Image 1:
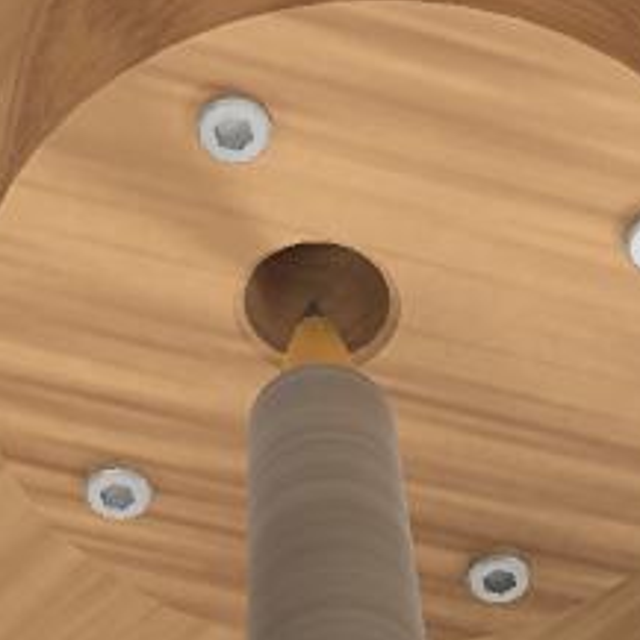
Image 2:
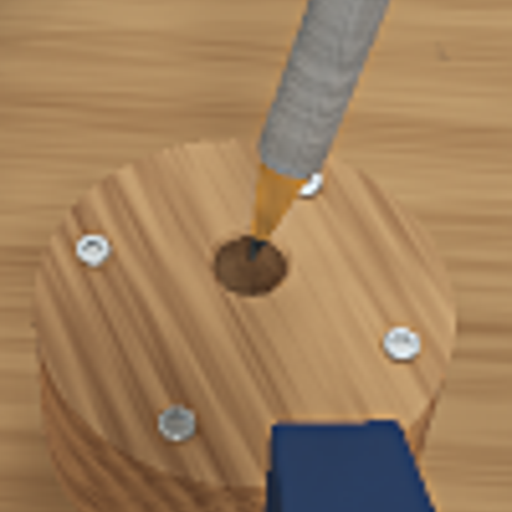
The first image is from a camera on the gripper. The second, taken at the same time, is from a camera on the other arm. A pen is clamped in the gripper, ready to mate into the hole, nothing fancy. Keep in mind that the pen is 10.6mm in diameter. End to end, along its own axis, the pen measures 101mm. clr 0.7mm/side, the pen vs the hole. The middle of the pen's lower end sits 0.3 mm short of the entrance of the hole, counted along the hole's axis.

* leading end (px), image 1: (313, 306)
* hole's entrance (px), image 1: (317, 308)
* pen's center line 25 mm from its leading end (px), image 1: (322, 438)
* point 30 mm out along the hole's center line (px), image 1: (316, 556)
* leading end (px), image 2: (250, 258)
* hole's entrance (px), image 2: (250, 262)
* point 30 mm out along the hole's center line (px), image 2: (262, 141)
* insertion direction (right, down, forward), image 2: [-0.01, 0.57, 0.82]
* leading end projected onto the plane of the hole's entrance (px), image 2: (250, 259)
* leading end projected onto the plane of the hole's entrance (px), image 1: (313, 304)

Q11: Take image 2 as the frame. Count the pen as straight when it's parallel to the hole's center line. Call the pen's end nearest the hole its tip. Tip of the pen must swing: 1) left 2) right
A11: 2

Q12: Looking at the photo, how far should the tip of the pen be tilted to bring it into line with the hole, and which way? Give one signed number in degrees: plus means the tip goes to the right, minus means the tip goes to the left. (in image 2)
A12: 11°

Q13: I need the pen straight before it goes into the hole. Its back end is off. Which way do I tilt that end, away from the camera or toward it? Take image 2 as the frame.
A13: Toward the camera.

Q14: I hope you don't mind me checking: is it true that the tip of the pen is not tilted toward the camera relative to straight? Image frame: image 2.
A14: No

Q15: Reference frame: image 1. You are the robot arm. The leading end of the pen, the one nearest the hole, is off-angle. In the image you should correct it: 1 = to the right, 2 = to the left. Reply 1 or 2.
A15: 1

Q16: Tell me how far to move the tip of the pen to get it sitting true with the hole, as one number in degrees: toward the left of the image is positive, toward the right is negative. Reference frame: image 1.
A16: -2°
